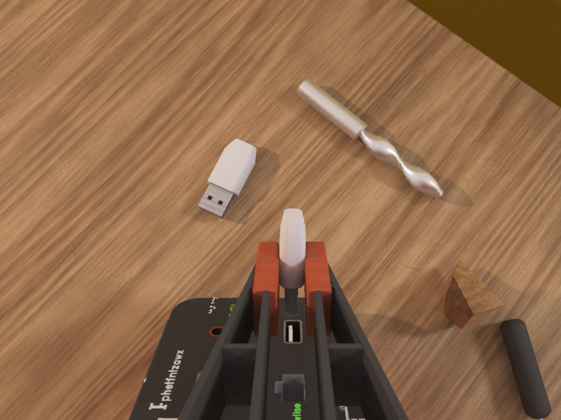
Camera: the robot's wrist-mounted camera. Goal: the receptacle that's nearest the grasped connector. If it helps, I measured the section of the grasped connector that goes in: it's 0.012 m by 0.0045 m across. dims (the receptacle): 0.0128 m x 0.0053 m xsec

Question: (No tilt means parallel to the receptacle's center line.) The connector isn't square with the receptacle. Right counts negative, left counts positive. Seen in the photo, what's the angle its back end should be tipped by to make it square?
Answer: 2°
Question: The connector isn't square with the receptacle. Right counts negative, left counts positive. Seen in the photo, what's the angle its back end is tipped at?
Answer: -2°
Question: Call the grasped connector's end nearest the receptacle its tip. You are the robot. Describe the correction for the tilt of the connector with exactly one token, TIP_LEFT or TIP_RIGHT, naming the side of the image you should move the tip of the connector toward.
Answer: TIP_RIGHT
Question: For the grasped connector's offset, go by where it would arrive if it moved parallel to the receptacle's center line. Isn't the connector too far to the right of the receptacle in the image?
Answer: No
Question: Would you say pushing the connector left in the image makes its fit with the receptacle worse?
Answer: Yes
